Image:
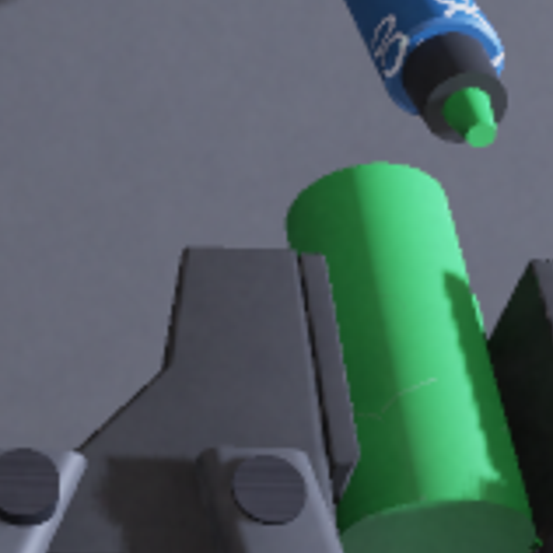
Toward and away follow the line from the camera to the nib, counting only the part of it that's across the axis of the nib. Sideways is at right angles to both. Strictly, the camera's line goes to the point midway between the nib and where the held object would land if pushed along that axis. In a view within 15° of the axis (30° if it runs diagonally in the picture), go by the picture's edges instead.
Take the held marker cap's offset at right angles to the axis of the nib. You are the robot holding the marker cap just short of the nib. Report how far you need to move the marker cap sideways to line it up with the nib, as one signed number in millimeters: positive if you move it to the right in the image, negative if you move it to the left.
+12.5 mm

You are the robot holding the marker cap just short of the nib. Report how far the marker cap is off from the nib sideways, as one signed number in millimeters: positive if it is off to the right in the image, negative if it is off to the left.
-12.5 mm

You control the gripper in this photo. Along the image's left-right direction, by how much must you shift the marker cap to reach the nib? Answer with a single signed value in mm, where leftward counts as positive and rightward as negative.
-12.5 mm

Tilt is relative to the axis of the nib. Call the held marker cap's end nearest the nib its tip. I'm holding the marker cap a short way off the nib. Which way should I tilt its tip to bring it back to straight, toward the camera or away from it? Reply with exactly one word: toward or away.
away

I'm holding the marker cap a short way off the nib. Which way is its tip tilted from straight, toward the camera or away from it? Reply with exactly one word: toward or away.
toward

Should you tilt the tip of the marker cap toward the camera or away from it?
away

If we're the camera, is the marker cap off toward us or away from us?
toward us

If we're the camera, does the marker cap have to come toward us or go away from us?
away from us

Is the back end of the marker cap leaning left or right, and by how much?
Left, 8°

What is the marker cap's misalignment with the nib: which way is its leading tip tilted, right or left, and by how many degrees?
Right, 8 degrees

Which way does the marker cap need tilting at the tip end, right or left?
Left
